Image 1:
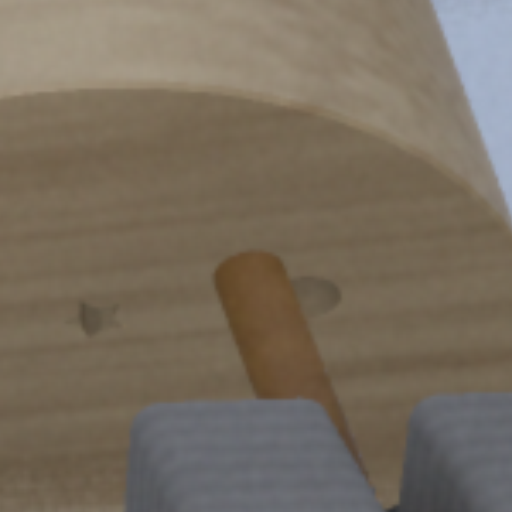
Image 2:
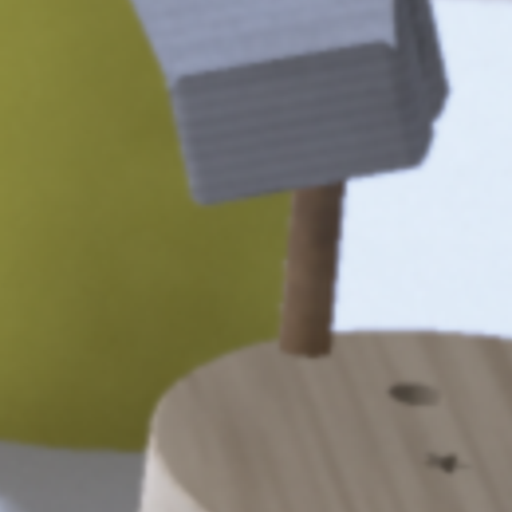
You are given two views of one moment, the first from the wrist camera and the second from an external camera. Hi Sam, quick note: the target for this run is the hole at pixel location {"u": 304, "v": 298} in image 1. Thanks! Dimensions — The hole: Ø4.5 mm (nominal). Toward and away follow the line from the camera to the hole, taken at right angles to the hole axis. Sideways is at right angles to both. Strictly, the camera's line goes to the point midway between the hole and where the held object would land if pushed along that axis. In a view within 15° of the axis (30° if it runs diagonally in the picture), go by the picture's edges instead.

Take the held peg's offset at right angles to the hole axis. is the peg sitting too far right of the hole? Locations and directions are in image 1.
no

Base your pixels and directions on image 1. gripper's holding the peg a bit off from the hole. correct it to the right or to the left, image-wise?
to the right

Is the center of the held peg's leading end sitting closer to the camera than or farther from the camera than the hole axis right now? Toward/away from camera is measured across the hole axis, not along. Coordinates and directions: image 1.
closer

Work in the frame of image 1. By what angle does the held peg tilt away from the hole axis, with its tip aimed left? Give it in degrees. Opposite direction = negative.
+6

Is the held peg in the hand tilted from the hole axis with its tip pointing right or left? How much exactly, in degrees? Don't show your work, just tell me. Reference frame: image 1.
left, 6°
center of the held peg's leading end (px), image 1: (248, 273)
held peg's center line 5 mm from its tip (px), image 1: (277, 348)
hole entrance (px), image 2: (416, 394)
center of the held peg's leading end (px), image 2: (304, 349)
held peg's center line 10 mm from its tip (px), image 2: (316, 227)
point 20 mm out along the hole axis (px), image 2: (449, 161)
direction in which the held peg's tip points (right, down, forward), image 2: [-0.07, 0.98, 0.19]
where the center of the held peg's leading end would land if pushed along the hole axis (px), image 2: (297, 405)
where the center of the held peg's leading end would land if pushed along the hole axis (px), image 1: (231, 205)

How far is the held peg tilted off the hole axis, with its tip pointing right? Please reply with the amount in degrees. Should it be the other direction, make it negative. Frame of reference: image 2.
+2

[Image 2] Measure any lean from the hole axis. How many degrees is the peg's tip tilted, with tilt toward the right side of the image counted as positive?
2°

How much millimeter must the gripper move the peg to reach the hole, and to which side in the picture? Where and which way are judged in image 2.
9.2 mm to the right

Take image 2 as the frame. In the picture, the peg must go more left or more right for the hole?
More right
